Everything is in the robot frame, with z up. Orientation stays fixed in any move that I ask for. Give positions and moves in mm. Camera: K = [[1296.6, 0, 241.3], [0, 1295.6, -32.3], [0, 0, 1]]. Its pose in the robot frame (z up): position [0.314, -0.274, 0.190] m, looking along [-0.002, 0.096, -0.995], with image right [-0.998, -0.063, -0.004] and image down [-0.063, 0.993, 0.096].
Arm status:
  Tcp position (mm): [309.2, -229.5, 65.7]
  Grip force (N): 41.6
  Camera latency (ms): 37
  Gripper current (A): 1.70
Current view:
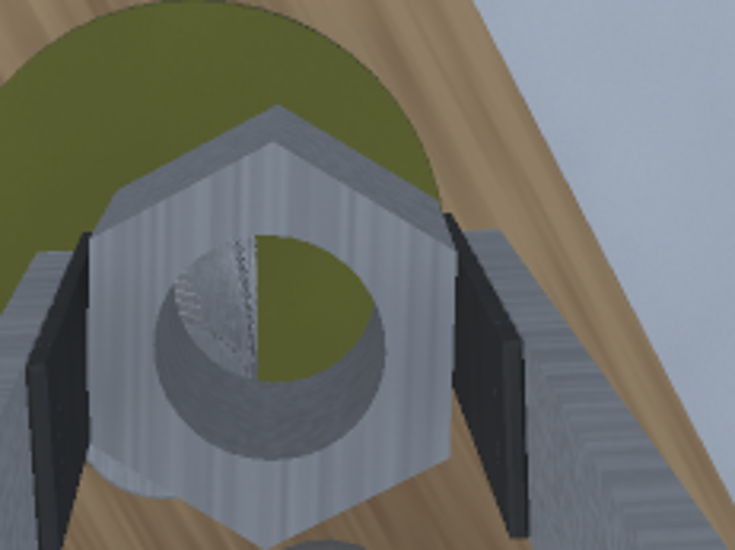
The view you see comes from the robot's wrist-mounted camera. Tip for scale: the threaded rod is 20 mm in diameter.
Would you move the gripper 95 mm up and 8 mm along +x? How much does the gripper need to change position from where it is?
[8.0, 0.0, 95.0]
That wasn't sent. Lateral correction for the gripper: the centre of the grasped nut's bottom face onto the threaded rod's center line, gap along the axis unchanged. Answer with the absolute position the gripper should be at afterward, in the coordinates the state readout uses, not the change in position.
[319.7, -215.0, 65.7]
